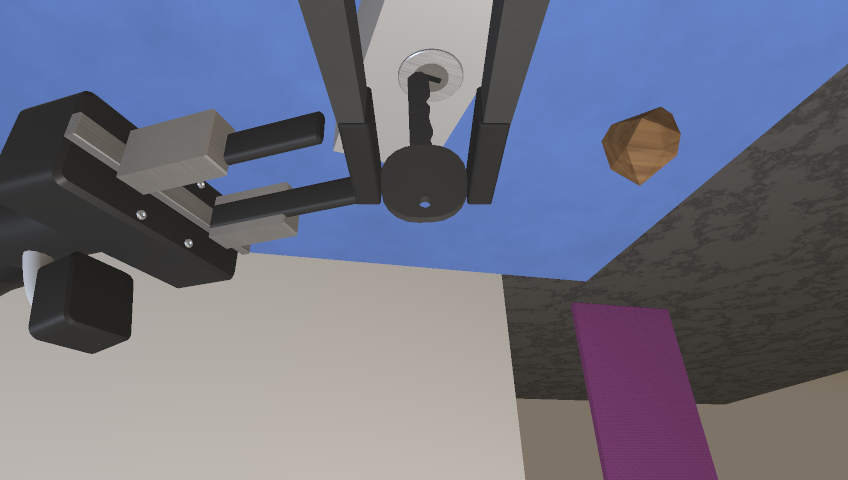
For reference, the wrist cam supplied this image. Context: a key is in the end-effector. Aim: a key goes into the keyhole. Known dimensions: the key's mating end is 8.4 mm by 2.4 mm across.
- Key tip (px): [418, 74]
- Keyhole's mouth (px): [430, 78]
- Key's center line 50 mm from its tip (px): [424, 188]
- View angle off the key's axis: 45 degrees
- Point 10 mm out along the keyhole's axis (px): [431, 96]
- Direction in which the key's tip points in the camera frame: [-0.04, -0.89, 0.45]
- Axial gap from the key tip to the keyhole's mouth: 9 mm
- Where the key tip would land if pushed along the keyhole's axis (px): [418, 57]
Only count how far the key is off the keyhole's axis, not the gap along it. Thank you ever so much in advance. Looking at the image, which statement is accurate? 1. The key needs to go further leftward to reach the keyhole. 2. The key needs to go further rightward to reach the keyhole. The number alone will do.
2
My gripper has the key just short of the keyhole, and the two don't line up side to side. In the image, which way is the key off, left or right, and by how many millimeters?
Left, 5 mm
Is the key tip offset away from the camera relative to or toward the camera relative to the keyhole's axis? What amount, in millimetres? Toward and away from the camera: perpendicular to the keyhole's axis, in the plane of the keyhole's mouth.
Toward, 10 mm
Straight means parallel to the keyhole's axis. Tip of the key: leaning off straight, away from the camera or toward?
Toward
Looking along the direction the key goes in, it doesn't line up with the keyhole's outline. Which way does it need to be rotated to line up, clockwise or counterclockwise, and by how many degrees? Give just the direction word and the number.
clockwise 21
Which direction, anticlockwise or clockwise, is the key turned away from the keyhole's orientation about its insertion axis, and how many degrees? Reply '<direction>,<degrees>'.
anticlockwise,21
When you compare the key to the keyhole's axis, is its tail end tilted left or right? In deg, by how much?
Right, 1 degree
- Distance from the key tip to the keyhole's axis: 11 mm
